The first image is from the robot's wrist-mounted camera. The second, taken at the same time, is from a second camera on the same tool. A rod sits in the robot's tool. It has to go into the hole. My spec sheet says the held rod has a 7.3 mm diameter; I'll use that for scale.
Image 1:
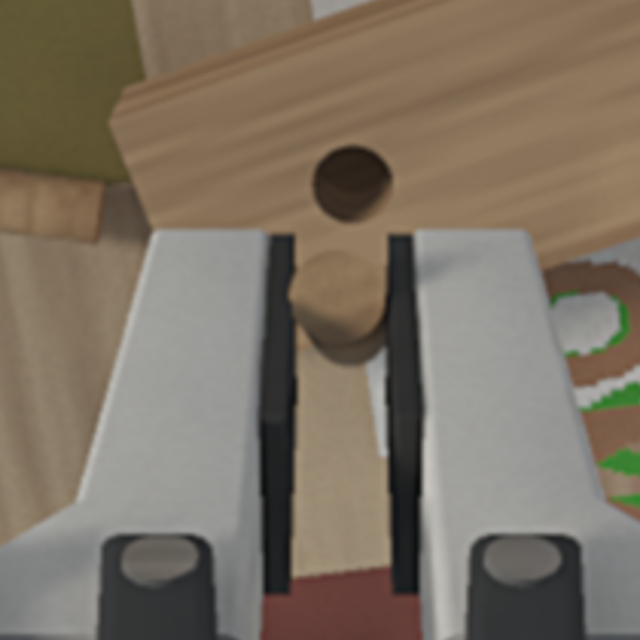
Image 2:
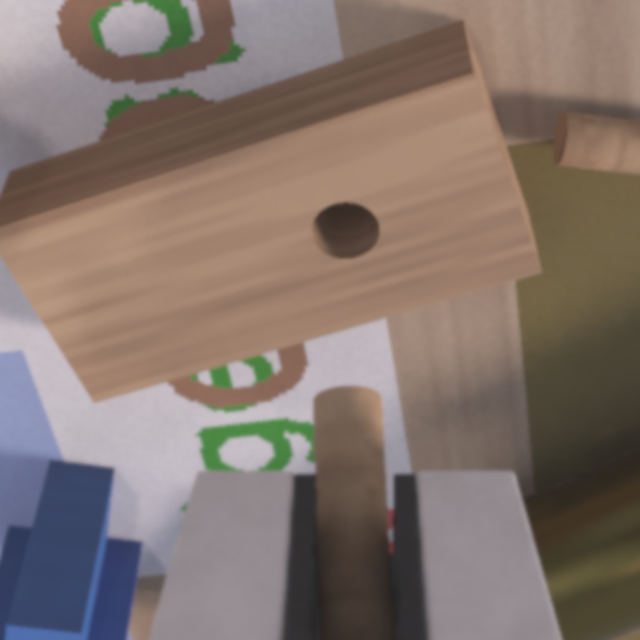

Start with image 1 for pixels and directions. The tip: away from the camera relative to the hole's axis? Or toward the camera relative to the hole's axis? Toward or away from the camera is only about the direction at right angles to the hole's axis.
Away
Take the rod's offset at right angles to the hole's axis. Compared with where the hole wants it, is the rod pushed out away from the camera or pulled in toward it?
Pushed out
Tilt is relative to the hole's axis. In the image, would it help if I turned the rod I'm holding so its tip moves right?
No
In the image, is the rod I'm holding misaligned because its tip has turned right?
Yes
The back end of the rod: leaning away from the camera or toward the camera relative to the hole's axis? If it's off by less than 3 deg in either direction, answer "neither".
Toward
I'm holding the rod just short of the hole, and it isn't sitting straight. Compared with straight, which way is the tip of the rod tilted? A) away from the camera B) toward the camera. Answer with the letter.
A
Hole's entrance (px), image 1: x=352, y=184
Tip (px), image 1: x=350, y=327
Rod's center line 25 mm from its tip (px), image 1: x=339, y=302
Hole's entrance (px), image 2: x=345, y=231
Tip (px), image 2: x=347, y=399
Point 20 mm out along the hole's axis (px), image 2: x=346, y=325
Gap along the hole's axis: 36.4 mm
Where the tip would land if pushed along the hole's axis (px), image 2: x=345, y=212
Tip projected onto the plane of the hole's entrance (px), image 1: x=352, y=210
